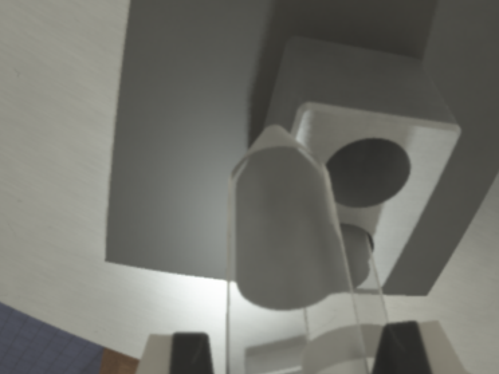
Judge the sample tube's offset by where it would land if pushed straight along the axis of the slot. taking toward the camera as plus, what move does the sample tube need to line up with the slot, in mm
-25.2 mm

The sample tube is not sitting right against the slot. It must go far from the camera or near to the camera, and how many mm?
Far from the camera, by 25.2 mm.

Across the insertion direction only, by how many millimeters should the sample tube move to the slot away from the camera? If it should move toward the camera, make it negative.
+25.2 mm

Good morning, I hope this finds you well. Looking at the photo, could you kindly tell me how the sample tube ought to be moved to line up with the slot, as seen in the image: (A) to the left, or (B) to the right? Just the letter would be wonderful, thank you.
B

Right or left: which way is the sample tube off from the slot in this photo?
It's off to the left.
